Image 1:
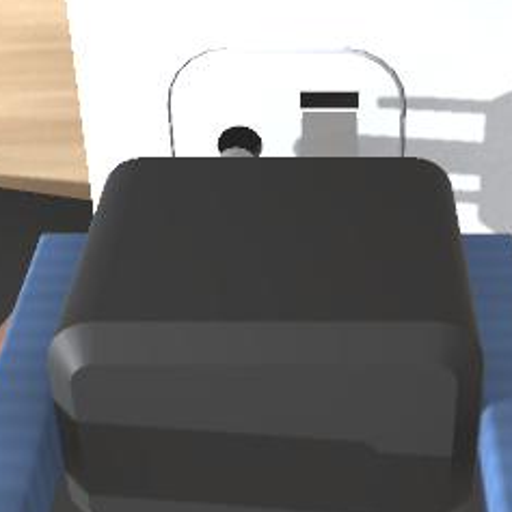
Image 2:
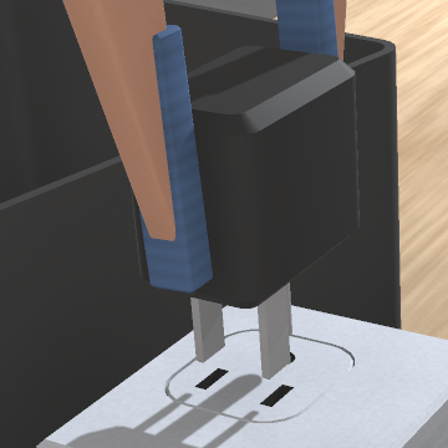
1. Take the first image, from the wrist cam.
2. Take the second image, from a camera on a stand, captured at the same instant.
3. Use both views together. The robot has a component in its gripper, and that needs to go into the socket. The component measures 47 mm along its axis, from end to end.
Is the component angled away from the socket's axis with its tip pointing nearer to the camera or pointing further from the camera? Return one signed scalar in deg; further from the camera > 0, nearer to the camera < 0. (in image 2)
0
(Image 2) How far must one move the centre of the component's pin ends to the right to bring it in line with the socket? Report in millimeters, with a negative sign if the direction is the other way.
-0.2
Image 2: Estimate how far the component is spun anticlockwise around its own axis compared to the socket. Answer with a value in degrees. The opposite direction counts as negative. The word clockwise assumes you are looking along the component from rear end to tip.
0
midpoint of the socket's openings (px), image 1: [287, 145]
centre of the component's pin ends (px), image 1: [286, 162]
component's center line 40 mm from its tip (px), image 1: [270, 394]
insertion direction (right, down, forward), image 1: [0.00, -0.50, 0.86]
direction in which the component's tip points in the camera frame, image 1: [0.00, -0.50, 0.86]
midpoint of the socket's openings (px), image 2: [260, 373]
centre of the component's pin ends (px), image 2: [260, 349]
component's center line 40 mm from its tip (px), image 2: [244, 119]
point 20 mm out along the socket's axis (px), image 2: [253, 264]
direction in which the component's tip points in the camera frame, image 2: [0.04, 0.90, 0.44]
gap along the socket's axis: 4.5 mm
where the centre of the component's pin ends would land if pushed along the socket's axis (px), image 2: [261, 373]
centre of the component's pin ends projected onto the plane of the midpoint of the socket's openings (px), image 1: [287, 144]
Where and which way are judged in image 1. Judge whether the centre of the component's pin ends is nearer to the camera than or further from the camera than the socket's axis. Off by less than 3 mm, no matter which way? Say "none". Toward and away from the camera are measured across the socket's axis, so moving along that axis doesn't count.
none
